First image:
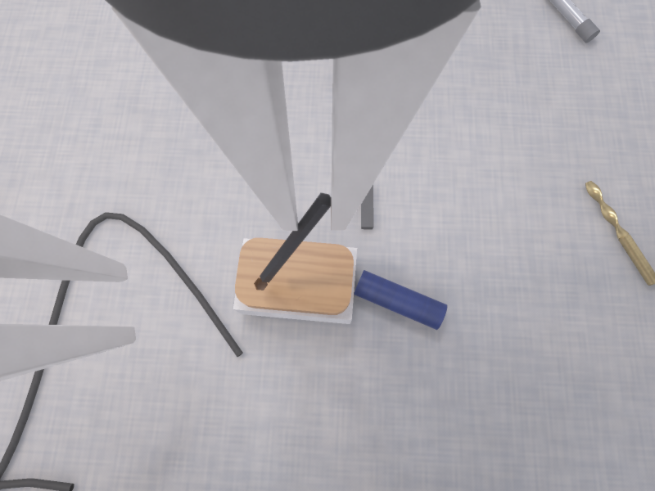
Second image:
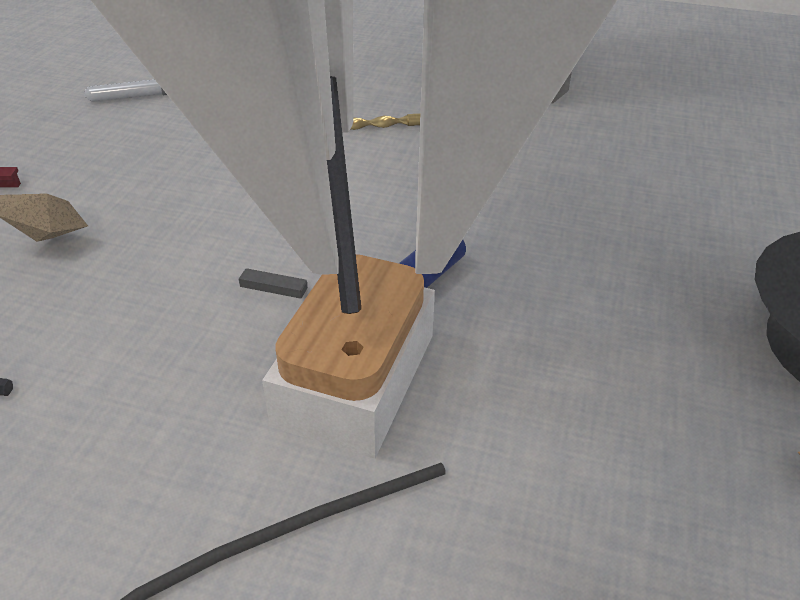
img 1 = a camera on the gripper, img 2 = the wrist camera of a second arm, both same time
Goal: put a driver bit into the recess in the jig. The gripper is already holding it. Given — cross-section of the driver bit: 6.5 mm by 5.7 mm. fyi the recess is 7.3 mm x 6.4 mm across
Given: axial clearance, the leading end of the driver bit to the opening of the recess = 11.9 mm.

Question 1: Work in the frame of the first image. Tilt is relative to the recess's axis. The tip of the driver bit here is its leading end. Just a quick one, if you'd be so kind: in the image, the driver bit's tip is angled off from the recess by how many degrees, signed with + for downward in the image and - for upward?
+12.4°

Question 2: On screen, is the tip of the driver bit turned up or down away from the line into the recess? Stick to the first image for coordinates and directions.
down

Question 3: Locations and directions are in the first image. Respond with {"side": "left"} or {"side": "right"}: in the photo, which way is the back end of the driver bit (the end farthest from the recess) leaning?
{"side": "right"}

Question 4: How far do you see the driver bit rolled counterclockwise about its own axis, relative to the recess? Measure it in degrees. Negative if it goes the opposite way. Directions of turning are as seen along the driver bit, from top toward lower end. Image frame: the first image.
5.6

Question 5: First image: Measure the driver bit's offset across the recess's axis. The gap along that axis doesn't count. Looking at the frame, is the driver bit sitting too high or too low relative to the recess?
Too high

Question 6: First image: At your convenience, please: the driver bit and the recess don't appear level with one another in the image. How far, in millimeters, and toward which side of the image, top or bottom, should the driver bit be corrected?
Toward the bottom, 1 mm

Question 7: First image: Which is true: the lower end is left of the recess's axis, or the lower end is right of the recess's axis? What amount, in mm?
right, 4 mm
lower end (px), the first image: (265, 277)
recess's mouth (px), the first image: (260, 284)
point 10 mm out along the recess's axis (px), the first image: (257, 280)
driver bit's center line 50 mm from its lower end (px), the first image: (303, 228)
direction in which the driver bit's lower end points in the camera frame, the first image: [-0.41, 0.44, 0.80]
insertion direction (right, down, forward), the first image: [0.01, 0.27, 0.96]
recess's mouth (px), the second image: (352, 348)
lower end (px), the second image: (351, 311)
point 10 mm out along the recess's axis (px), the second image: (351, 325)
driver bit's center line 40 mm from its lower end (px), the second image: (337, 185)
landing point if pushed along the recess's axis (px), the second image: (352, 338)
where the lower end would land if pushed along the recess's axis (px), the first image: (269, 281)

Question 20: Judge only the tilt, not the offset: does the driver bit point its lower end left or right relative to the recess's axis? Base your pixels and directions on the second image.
right

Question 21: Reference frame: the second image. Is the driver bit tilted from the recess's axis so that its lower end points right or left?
right
